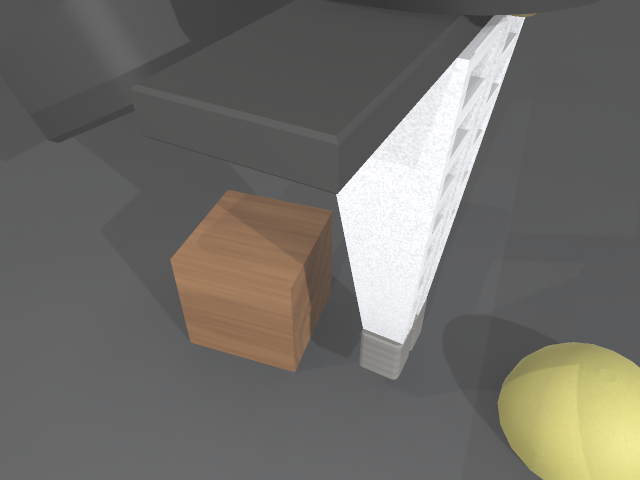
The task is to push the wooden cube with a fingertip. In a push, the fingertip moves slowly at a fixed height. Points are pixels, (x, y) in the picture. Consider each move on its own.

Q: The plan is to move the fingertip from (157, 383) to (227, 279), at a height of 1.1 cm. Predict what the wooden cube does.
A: It slides, and turns clockwise by about 50° (seen from above).

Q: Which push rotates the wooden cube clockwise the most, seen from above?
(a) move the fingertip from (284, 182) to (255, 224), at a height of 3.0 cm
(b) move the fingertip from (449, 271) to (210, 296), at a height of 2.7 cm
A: (b)

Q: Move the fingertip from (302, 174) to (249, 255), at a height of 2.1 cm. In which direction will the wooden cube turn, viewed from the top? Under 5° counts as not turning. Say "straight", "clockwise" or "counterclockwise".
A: counterclockwise
